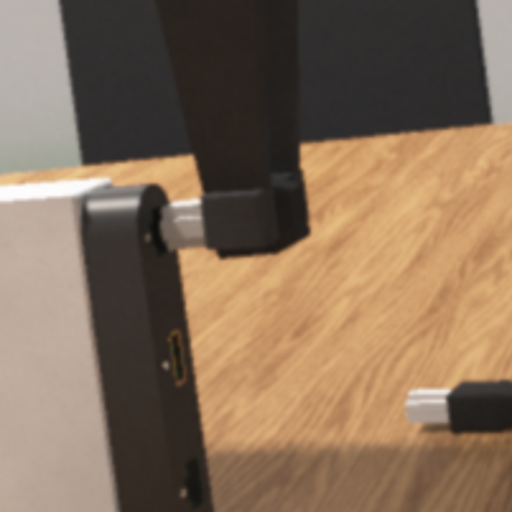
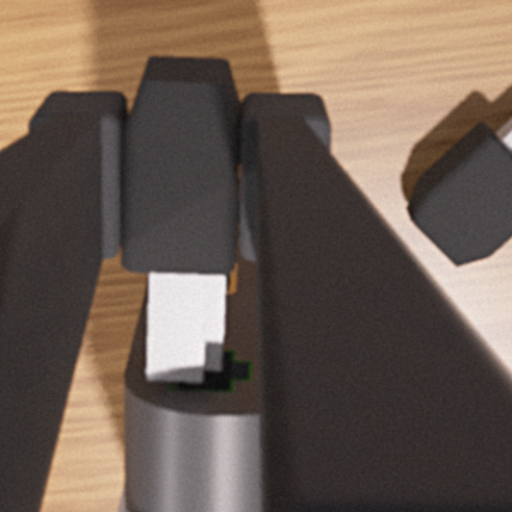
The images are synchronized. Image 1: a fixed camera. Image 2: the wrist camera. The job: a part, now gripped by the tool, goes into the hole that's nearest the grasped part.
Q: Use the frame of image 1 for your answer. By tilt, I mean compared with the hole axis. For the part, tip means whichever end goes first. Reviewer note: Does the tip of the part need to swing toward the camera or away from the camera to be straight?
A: The tip needs to swing 2° toward the camera.
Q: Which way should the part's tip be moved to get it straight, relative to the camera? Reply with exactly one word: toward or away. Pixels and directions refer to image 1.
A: toward
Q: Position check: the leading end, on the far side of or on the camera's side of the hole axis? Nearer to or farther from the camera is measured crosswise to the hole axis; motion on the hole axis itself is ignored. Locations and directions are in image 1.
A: Far side
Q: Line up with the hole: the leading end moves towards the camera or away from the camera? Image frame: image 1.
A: Towards
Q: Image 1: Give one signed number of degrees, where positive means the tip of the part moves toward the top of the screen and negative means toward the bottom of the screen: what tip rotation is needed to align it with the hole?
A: 2
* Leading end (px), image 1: [169, 226]
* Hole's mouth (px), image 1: [160, 231]
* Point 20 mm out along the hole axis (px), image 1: [230, 226]
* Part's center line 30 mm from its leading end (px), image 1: [272, 216]
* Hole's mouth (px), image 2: [203, 369]
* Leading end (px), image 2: [177, 361]
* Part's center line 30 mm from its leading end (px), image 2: [184, 131]
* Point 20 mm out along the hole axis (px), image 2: [205, 217]
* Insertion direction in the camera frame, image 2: [-0.02, 0.98, 0.22]
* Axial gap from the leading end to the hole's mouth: 1.3 mm
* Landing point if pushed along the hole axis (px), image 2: [177, 370]
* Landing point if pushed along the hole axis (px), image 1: [164, 227]
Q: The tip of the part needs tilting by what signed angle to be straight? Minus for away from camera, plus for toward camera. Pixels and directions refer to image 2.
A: +2°
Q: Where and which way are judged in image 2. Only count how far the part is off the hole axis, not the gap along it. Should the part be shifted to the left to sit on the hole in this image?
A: No
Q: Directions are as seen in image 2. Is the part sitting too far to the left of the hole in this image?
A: Yes
